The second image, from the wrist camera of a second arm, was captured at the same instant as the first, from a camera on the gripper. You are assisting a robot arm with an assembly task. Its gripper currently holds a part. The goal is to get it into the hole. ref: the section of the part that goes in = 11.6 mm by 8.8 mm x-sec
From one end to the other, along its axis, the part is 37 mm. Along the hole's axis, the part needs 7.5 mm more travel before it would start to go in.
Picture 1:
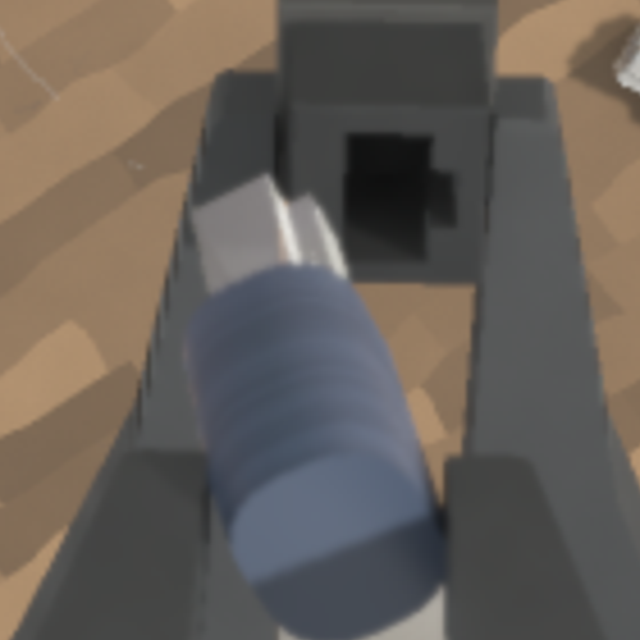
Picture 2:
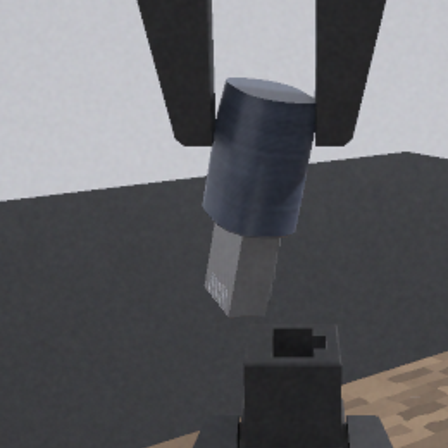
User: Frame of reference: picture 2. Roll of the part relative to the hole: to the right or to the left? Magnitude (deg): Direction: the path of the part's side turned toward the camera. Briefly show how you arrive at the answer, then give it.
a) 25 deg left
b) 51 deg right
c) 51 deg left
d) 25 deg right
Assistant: Across its tip, its midline runs from [209, 302] to [257, 301]
Matched to the hole, that would run from [208, 297] to [259, 306]
So it's rolled about 25° to the right
Final answer: d

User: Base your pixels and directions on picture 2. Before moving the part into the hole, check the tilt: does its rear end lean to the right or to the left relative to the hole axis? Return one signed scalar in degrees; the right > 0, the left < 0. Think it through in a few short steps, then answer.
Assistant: Tip at [233, 302]
30 mm back along its center line: [263, 131]
If it were straight, that would be at [229, 127]
The difference has a component of 34.2 px to the right
At about 6.3 px/mm, that's 34.2 / 6.3 = 5.4 mm
Its rear end leans asin(5.4 / 30) = 10° that way, so its tip points to the left
Final answer: +10

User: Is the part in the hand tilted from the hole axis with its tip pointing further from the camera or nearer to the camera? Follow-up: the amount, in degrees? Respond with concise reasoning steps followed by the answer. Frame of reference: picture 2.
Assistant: If it were straight, the part would be seen about 68° from end-on
It's seen about 66° from end-on
Its rear end leans 68 - 66 = 2° nearer to the camera, so its tip points further from the camera
Final answer: 2 deg further

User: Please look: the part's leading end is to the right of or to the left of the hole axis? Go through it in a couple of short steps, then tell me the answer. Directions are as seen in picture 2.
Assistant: Tip at [233, 302], hole at [292, 342]
Gap along the axis ≈ 7.5 mm
Pushed straight in, it lands at [234, 342]
Its miss has a component of 58.2 px to the left
Scale that way ≈ 5.77 px/mm
Offset = 58.2 / 5.77 = 10.1 mm
Final answer: left

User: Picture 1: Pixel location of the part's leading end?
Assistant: [259, 245]

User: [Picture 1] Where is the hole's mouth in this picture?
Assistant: [387, 198]

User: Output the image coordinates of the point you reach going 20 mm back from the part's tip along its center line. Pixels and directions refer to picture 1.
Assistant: [300, 397]

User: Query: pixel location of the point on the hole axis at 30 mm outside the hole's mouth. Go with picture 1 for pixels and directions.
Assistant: [391, 412]

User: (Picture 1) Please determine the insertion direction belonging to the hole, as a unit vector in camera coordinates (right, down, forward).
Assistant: [0.00, -0.44, 0.90]

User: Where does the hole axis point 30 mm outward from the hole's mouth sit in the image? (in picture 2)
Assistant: [292, 173]

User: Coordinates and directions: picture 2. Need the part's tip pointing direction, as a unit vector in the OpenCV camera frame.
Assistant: [-0.18, 0.92, 0.36]

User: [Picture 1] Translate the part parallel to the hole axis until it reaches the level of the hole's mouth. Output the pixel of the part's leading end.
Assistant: [263, 197]
